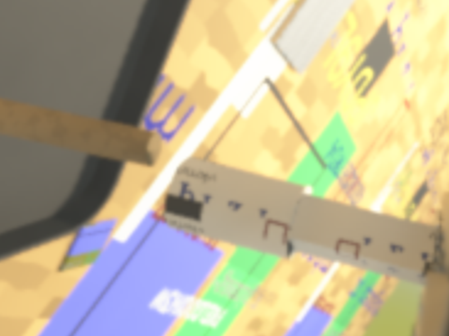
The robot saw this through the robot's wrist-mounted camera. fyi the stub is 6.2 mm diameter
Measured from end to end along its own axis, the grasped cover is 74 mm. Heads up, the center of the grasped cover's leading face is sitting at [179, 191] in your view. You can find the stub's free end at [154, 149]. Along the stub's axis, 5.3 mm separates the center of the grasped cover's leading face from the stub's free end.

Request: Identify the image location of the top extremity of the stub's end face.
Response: [158, 132]
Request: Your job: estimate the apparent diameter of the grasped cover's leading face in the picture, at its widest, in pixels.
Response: 75 px
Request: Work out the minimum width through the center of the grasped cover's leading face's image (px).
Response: 26 px
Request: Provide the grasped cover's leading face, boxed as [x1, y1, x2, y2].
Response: [162, 155, 195, 227]
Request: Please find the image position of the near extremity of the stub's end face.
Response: [147, 147]
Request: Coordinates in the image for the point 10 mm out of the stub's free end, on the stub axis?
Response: [209, 161]
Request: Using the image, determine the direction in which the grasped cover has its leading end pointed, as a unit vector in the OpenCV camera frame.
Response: [-0.97, -0.24, 0.09]
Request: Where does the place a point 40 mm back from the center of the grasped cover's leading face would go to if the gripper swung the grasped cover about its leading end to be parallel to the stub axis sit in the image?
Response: [401, 240]
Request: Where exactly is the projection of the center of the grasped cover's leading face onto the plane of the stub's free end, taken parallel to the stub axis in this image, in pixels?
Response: [151, 185]
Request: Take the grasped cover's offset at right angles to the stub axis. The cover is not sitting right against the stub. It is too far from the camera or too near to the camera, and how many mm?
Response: Too far from the camera, by 2.4 mm.
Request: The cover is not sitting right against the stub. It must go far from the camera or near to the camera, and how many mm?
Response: Near to the camera, by 2.4 mm.
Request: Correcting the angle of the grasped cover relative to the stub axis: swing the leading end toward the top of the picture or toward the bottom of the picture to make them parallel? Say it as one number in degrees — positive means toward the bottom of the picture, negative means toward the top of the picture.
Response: 2
